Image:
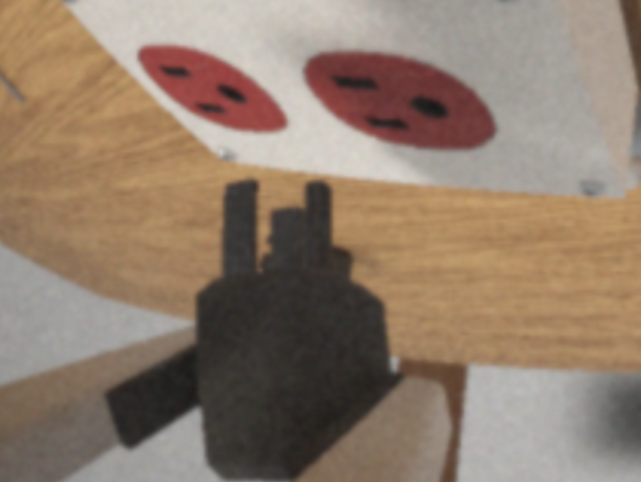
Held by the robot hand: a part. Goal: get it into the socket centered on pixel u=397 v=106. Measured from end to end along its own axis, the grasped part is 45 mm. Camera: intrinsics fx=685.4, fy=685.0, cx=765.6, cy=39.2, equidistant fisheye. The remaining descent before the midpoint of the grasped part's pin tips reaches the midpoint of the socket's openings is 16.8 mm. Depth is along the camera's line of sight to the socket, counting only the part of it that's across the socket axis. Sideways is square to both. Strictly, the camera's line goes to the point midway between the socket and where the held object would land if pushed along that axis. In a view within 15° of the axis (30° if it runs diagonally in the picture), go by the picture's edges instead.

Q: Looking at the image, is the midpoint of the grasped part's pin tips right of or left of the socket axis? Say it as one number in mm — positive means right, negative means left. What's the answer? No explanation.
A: -13.2
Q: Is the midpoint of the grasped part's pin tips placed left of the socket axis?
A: Yes
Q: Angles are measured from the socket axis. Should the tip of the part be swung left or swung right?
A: It should be swung right.
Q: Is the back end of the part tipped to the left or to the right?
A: right
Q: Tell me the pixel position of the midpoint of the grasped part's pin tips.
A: [288, 190]
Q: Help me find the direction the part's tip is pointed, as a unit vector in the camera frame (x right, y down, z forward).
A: [-0.26, -0.83, 0.49]
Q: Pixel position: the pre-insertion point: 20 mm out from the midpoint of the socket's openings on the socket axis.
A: [366, 222]
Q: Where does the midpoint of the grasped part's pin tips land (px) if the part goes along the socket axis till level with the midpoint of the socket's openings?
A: [318, 99]
